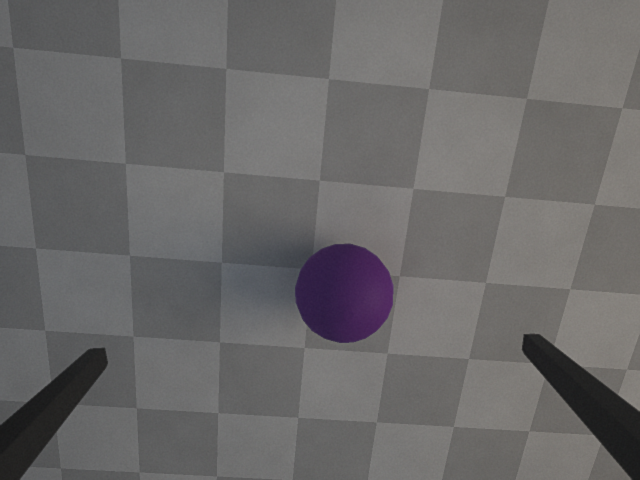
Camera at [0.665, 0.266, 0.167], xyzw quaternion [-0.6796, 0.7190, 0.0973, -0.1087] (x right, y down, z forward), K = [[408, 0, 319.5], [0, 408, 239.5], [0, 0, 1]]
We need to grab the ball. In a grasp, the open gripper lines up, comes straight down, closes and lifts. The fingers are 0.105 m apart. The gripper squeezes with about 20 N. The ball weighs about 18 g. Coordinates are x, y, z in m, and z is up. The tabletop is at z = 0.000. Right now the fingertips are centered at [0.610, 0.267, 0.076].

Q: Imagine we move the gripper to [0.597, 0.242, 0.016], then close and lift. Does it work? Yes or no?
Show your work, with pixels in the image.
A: Open fingertips: [248, 296] and [507, 288]
Their height above the table: 0.016 m
Way in: clear.
The fingers overlap it by 0.023 m from their tips.
Width at the pads: 0.037 m
Once gripped, the pads press on it head-on.
Weight: about 18 g
Center of mass: [344, 292], 0.002 m horizontally from the middle of where it's gripped
The pads can hold that.
Answer: Yes
